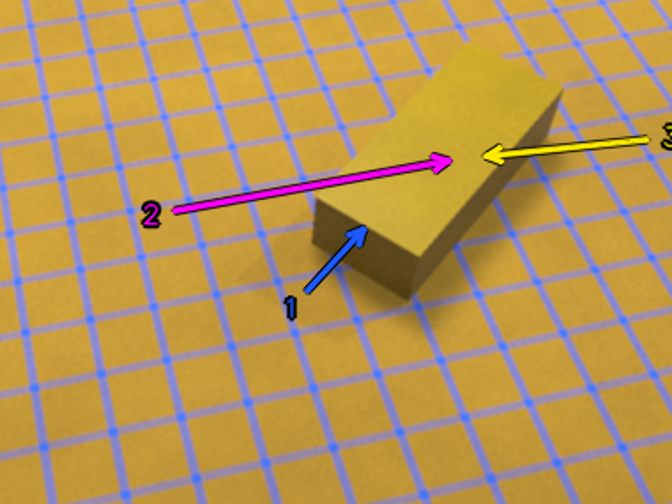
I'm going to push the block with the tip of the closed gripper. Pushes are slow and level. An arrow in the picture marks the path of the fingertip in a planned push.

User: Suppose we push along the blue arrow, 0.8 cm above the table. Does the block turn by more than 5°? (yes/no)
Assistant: no
